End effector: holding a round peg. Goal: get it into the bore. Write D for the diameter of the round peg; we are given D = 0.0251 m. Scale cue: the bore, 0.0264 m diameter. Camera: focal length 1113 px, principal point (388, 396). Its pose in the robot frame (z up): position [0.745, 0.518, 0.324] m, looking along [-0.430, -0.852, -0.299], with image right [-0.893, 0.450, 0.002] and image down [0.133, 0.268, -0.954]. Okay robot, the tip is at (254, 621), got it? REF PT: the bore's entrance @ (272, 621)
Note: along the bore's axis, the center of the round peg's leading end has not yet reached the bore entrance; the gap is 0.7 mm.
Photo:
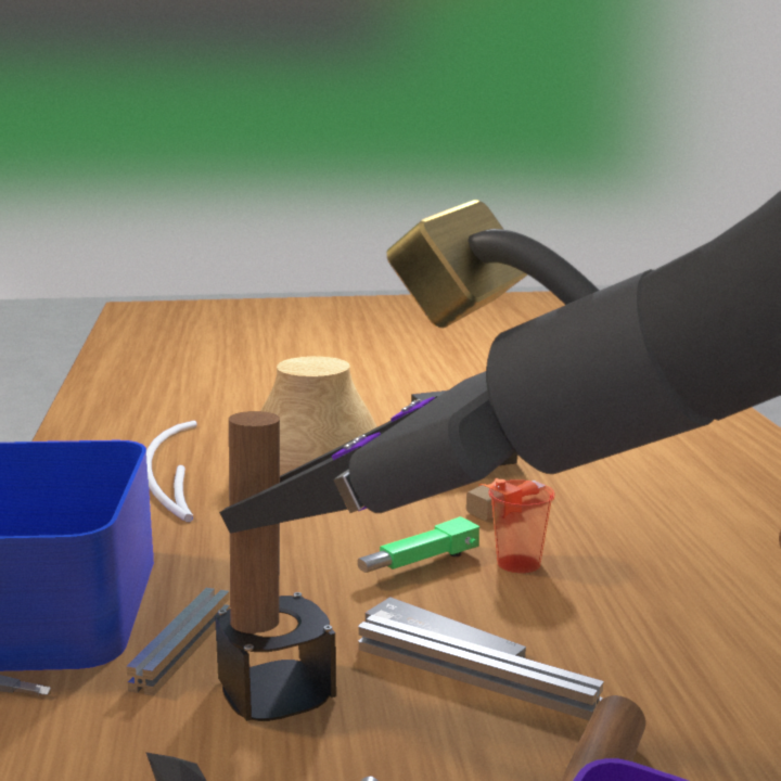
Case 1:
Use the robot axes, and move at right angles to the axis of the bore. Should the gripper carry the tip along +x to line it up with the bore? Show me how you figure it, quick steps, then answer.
Move right ≈ 8.7 mm, along [-0.94, 0.34, 0.00]
Move farther from the camera ≈ -0.2 mm, along [-0.34, -0.94, 0.00]
x: 8.7 × -0.94 + -0.2 × -0.34 = -8.1 mm
So: no
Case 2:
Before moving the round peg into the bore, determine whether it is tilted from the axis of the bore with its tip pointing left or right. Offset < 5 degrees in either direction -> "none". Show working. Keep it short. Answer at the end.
Tip at (254, 621)
50 mm back along its center line: (254, 531)
If it were straight, that would be at (251, 532)
The difference has a component of 3.1 px right
At about 2.01 px/mm, that's 3.1 / 2.01 = 1.5 mm
Its top leans asin(1.5 / 50) = 2° that way, so its tip points left
So: none
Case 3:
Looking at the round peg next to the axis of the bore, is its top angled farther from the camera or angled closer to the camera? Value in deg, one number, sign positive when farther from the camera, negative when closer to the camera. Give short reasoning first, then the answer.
If it were straight, the round peg would be seen about 61° from end-on
It's seen about 63° from end-on
Its top leans 63 - 61 = 2° farther from the camera, so its tip points closer to the camera
So: 2
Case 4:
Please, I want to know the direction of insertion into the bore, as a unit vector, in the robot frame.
[0.00, 0.00, -1.00]
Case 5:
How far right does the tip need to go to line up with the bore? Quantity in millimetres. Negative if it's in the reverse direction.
8.7
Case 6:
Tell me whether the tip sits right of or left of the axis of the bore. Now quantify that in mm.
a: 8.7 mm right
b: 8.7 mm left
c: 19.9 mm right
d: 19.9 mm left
b
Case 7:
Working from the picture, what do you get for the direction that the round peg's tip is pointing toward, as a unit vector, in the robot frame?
[0.04, 0.01, -1.00]
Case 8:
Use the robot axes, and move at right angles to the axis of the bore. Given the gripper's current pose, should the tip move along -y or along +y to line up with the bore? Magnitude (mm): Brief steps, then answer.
Move right ≈ 8.7 mm, along [-0.94, 0.34, 0.00]
Move farther from the camera ≈ -0.2 mm, along [-0.34, -0.94, 0.00]
y: 8.7 × 0.34 + -0.2 × -0.94 = 3.1 mm
So: 3.1 mm +y
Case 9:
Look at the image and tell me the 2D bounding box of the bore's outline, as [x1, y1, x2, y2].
[246, 609, 297, 634]
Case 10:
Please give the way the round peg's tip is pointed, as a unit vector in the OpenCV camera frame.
[-0.03, 0.96, 0.27]
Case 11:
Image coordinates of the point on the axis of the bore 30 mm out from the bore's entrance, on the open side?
(270, 569)
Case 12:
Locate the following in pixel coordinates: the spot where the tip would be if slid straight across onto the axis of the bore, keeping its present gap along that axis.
(271, 620)
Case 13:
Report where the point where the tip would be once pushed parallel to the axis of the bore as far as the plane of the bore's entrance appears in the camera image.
(255, 622)
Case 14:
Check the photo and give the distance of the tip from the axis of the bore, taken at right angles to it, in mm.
8.7
